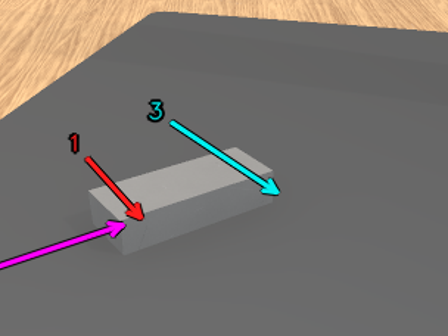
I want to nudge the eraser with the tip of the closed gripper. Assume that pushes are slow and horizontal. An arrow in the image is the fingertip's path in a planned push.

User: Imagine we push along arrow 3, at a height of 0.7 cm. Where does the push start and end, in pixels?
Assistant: From [172, 122] to [276, 192]

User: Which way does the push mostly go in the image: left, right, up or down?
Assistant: right

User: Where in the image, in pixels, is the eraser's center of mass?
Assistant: [184, 196]

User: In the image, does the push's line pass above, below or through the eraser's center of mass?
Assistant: Above it

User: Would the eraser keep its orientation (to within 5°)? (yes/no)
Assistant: no
